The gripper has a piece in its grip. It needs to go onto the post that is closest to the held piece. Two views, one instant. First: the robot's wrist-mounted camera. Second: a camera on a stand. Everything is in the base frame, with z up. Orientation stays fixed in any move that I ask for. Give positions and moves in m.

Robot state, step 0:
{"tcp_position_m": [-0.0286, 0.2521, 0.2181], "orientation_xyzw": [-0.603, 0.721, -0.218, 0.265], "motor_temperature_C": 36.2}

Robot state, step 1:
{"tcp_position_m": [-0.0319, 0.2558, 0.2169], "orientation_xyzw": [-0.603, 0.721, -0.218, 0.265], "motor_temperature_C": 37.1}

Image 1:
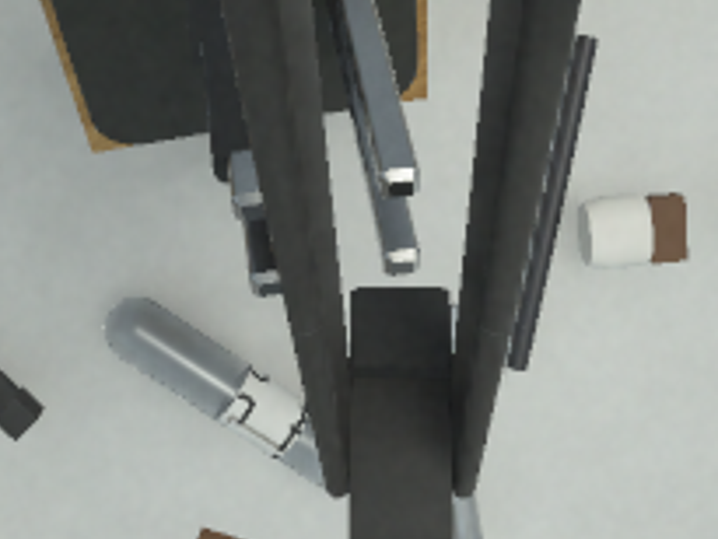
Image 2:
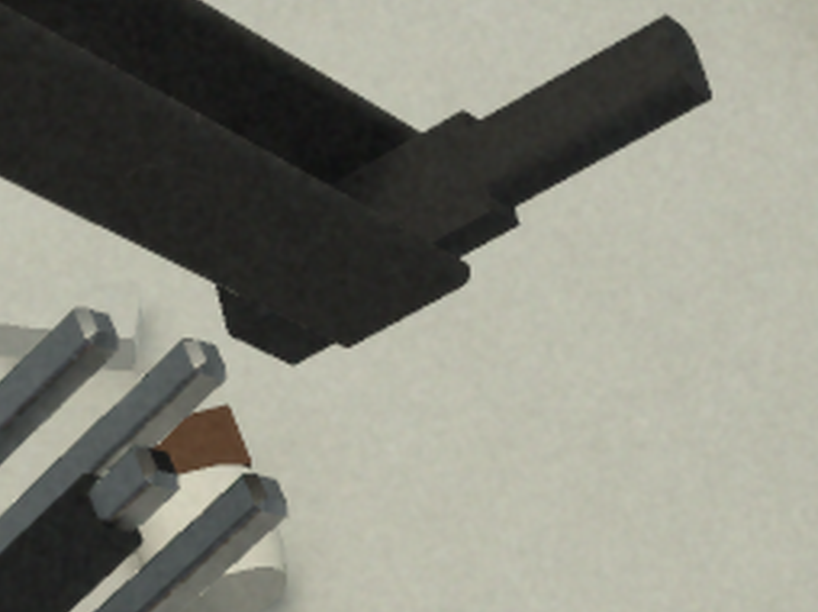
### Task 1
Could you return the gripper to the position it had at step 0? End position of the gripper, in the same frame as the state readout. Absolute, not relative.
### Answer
[-0.0286, 0.2521, 0.2181]
